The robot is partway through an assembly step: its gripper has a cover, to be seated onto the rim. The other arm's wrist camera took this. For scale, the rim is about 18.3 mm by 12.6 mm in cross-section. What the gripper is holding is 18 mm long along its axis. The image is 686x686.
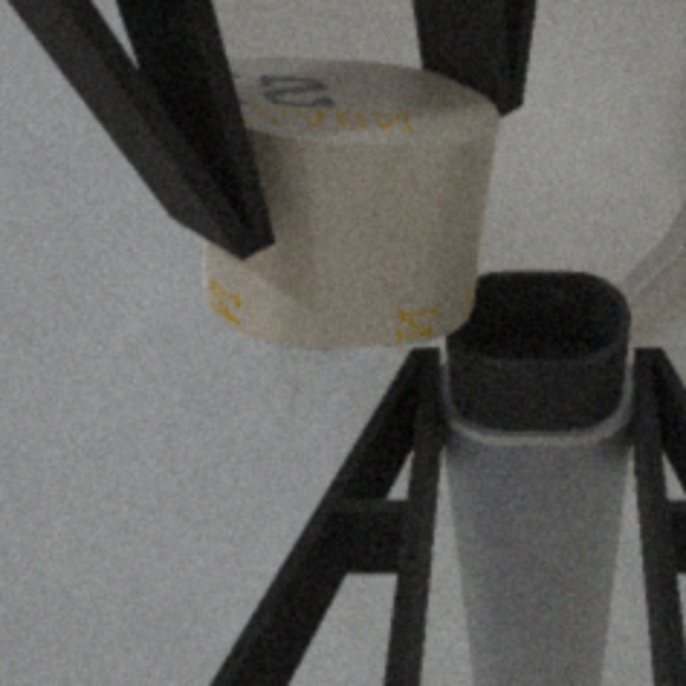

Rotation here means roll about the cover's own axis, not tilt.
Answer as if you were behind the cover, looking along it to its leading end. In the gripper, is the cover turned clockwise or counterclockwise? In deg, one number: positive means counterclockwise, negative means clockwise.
-29.8

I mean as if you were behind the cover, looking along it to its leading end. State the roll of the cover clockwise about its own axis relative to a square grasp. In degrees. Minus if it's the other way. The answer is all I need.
29.8

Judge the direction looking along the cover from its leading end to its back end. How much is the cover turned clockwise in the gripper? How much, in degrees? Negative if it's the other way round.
-29.8

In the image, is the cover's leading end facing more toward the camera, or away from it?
away

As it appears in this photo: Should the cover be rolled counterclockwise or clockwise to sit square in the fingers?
counterclockwise
